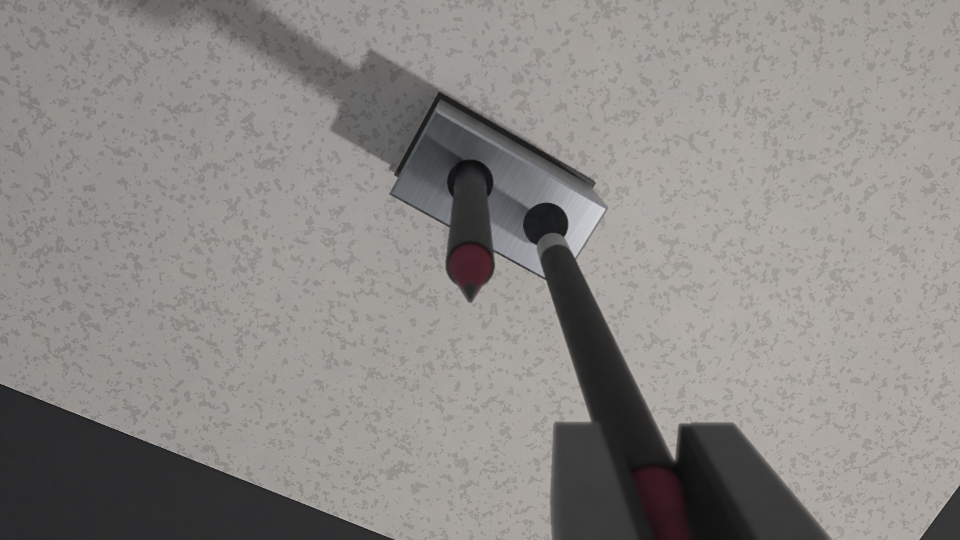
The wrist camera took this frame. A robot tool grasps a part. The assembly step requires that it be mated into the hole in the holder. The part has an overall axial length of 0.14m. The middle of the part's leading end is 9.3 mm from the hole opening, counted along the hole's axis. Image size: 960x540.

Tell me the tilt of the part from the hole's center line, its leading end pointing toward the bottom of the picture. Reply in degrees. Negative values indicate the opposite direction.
0

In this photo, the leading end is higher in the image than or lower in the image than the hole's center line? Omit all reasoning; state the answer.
lower

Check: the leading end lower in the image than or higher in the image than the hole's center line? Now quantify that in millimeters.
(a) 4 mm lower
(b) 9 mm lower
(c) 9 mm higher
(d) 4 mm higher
a
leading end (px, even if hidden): (552, 247)
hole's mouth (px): (545, 224)
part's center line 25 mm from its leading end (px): (562, 273)
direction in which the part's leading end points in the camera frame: [-0.01, -0.29, 0.96]
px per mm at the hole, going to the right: 3.5
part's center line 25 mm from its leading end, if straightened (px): (562, 273)
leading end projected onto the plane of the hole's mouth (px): (548, 239)
